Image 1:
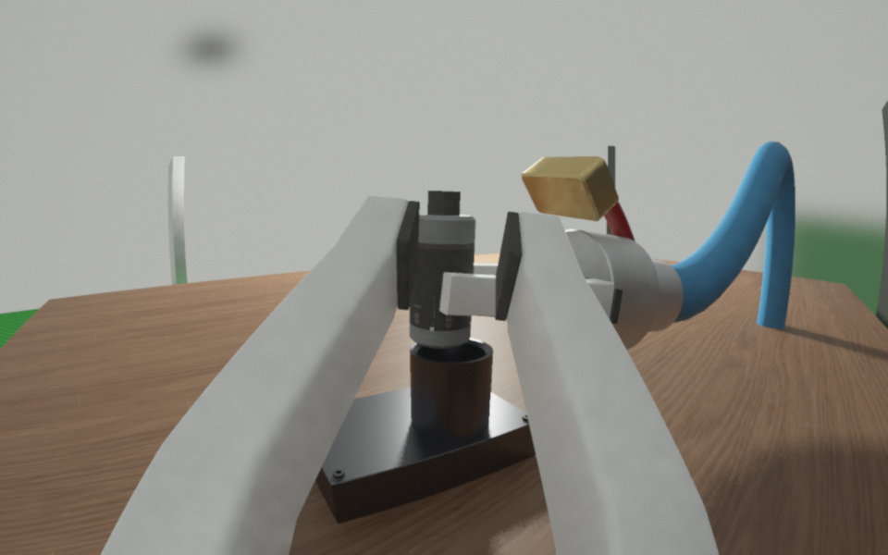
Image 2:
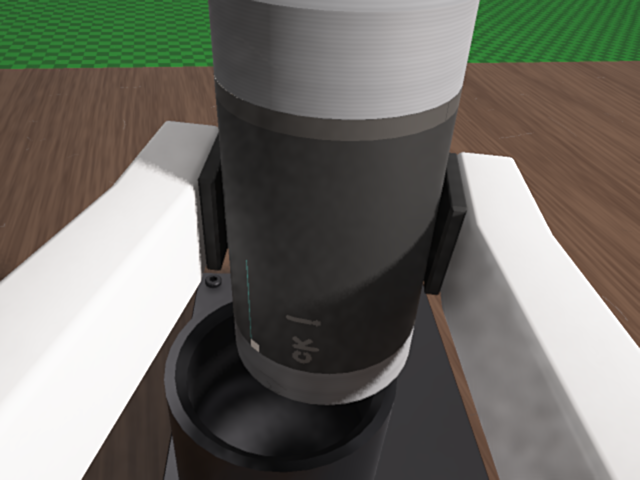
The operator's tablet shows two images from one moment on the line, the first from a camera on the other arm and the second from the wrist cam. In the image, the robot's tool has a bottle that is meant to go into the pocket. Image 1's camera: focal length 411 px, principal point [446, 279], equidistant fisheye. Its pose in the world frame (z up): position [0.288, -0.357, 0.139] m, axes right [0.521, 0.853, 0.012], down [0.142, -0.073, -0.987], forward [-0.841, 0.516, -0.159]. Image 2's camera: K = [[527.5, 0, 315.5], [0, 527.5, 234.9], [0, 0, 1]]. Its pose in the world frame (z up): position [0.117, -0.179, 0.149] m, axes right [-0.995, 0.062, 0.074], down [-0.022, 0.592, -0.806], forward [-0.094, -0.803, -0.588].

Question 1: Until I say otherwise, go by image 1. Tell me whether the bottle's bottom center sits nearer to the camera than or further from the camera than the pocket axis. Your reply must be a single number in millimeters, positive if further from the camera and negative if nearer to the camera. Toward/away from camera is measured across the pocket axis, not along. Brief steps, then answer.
Image 1: bottom at [439, 338], pocket at [451, 348]
Image 2: bottom at [322, 338], pocket at [282, 363]
Let g be the gap along the axis, d the offset away from image 1's camera, and s the offset to the right in image 1
s ≈ -6.3 mm
In image 1 it looks 5.3 mm out along the axis: 0.95 g + 0.32 d = 5.3
In image 2 it looks 7.4 mm across the axis (right is positive): 0.88 d - 0.47 s = 7.4
Solving: g = 3.9 mm, d = 5.0 mm
Answer: 5.0

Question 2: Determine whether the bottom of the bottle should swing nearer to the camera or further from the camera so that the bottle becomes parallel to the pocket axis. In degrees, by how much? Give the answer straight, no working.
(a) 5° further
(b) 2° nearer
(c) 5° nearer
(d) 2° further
b

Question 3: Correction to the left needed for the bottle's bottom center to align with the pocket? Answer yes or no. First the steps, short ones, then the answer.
Bottom at [439, 338], pocket at [451, 348]
Gap along the axis ≈ 3.9 mm
Pushed straight in, it lands at [439, 345]
Its miss has a component of 11.9 px to the left
Scale that way ≈ 1.87 px/mm
Offset = 11.9 / 1.87 = 6.4 mm
Answer: No

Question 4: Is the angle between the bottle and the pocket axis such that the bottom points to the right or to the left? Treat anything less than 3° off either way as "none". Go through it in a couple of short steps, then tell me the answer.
Bottom at [439, 338]
50 mm back along its center line: [442, 246]
If it were straight, that would be at [440, 245]
The difference has a component of 2.0 px to the right
At about 1.95 px/mm, that's 2.0 / 1.95 = 1.0 mm
Its rear end leans asin(1.0 / 50) = 1° that way, so its bottom points to the left
Answer: none
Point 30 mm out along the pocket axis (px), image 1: [452, 293]
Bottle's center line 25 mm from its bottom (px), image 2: [328, 234]
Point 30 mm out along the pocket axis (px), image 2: [289, 238]
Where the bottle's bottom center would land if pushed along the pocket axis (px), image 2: [321, 352]
